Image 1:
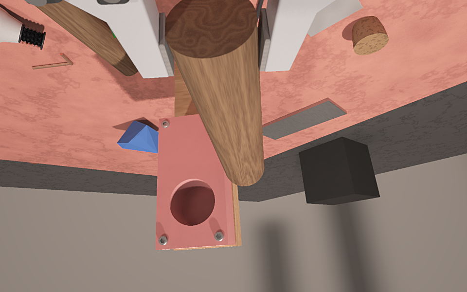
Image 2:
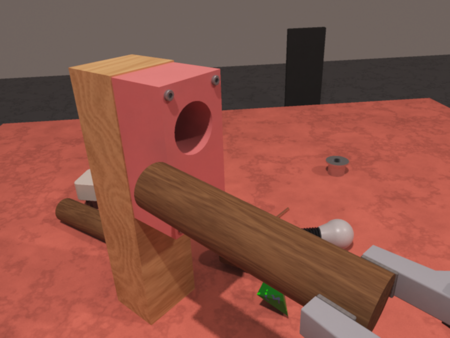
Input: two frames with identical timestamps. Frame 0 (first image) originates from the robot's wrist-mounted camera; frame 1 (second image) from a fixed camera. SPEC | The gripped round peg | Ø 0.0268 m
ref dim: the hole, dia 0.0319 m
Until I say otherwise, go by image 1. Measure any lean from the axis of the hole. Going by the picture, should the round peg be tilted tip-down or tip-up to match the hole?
tip-up
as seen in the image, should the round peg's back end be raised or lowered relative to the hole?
it should be lowered.
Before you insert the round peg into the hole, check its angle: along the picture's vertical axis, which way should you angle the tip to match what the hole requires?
Up
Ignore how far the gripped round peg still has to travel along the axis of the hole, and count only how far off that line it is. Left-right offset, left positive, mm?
-36.6 mm
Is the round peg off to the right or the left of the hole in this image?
The right
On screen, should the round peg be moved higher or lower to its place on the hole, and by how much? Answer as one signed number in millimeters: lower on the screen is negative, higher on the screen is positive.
-21.8 mm
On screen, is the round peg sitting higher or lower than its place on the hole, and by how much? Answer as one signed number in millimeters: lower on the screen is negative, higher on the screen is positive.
+21.8 mm
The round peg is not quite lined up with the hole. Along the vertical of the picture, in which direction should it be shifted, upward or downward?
Downward
